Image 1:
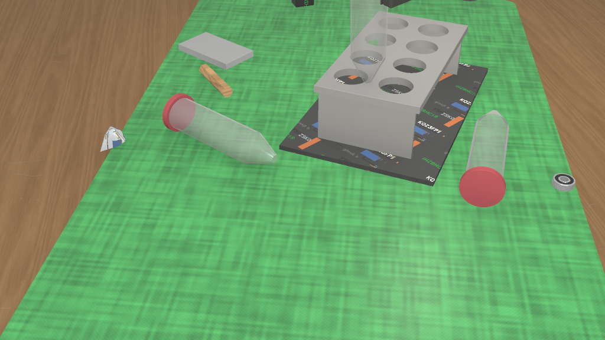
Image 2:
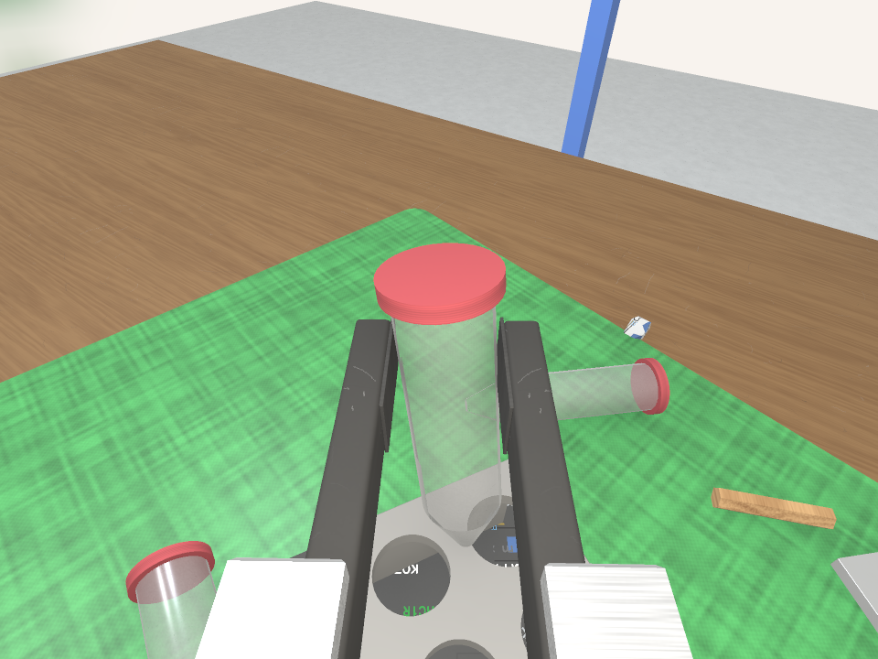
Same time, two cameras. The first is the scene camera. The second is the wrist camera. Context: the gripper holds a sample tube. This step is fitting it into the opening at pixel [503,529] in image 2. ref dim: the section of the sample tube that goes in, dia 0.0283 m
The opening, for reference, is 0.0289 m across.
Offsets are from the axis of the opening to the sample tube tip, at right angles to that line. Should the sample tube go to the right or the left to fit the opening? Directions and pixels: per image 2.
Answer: It should go to the right.
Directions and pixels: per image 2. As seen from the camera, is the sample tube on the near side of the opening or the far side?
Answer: near
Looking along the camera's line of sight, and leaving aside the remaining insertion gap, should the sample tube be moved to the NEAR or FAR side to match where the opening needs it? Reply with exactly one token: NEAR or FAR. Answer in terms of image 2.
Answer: FAR
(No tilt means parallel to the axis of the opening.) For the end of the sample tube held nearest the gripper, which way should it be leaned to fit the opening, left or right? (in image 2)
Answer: right
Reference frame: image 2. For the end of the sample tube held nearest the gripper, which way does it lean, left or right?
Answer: left
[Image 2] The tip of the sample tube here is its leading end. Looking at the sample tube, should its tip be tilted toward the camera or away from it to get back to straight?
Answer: away
